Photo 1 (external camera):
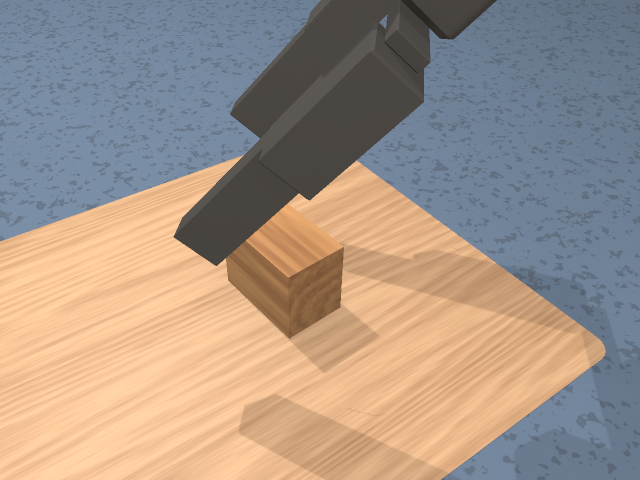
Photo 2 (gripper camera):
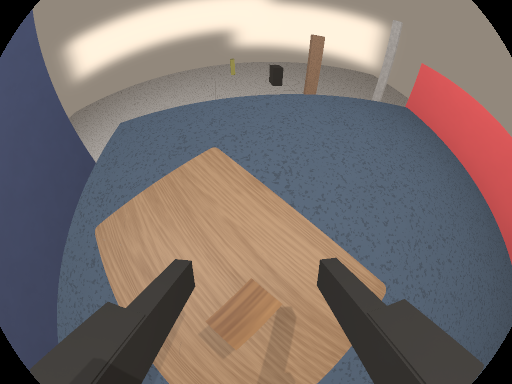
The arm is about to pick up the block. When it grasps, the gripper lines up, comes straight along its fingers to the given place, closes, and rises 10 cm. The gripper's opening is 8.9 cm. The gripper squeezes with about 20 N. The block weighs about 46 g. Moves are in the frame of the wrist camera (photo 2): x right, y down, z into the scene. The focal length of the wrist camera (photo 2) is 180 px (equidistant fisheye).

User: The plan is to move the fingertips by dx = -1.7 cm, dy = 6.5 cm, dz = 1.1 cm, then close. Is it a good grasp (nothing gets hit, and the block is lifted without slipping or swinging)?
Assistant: No.

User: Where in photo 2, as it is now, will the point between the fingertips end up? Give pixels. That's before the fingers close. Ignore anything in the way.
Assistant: [236, 330]

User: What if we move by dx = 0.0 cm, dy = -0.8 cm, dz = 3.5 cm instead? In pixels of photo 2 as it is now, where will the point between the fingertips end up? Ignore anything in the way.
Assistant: [255, 249]

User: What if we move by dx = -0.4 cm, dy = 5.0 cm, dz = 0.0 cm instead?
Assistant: [251, 327]
